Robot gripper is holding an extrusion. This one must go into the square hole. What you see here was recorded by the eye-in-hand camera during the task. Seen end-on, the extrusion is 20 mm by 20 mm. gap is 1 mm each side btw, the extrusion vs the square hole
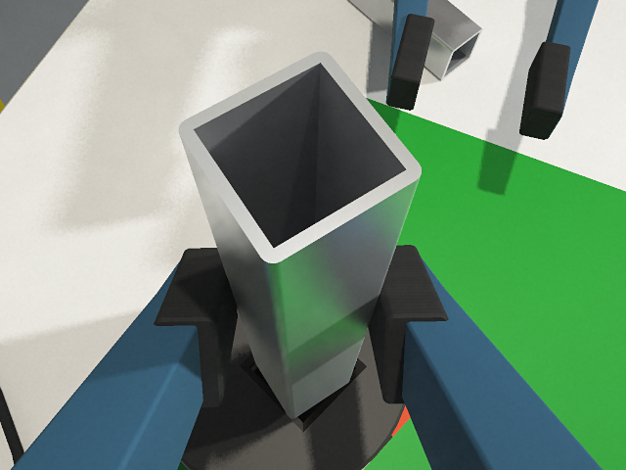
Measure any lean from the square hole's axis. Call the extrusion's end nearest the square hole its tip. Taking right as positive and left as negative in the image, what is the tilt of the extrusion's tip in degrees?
3°
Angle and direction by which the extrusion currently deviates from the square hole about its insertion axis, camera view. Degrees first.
12° clockwise
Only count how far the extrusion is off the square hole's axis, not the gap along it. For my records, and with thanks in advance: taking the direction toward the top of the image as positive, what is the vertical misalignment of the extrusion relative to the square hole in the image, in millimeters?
-2 mm
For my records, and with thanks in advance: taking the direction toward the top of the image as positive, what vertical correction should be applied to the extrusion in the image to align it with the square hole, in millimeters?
+2 mm
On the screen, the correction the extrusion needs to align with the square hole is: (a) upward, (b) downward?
(a) upward
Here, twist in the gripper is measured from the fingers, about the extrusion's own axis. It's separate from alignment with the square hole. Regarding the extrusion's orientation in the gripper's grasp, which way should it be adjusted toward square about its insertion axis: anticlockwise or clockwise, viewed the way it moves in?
Clockwise
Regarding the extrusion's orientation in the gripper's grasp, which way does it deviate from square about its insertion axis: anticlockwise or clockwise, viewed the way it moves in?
Anticlockwise
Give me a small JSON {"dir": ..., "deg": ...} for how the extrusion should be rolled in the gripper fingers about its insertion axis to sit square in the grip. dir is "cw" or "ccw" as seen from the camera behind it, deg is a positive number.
{"dir": "cw", "deg": 32}
